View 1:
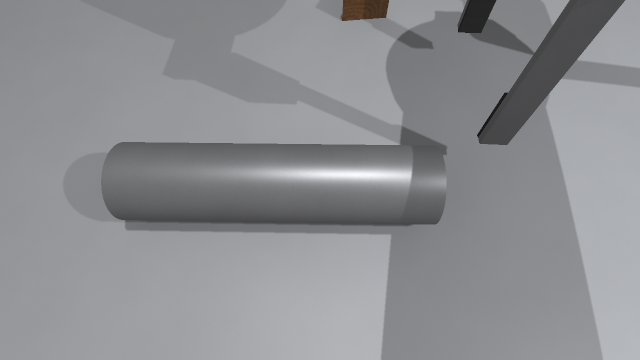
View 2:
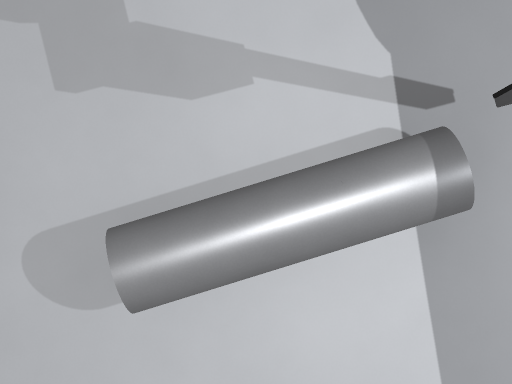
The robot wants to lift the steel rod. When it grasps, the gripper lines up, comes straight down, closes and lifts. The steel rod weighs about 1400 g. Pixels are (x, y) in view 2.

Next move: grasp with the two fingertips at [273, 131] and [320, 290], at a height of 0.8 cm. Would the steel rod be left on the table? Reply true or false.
false
